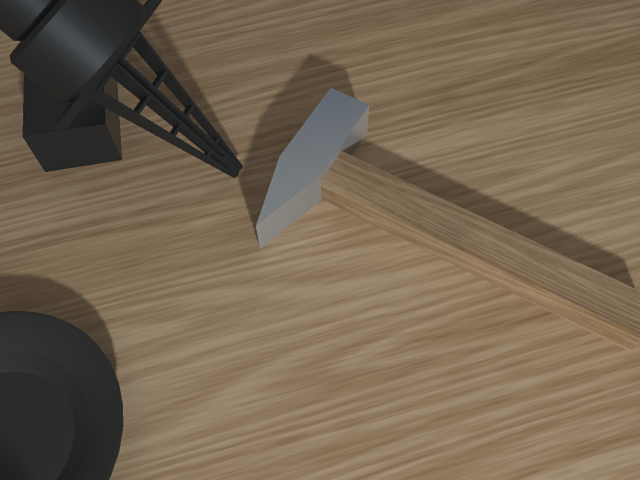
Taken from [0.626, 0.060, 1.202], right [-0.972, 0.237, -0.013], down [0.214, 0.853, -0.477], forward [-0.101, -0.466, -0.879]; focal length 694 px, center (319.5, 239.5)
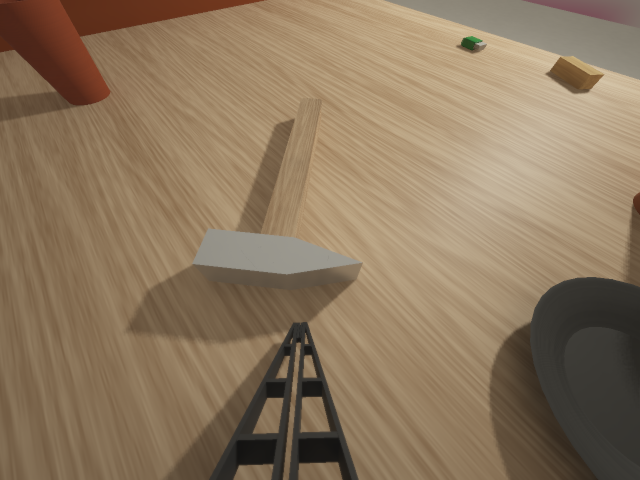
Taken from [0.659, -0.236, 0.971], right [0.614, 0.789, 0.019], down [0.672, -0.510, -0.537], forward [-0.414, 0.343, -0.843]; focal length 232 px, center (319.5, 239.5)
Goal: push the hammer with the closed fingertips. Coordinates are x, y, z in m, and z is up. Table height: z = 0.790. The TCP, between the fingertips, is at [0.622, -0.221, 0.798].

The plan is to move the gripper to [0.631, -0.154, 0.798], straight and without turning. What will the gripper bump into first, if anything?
Nothing
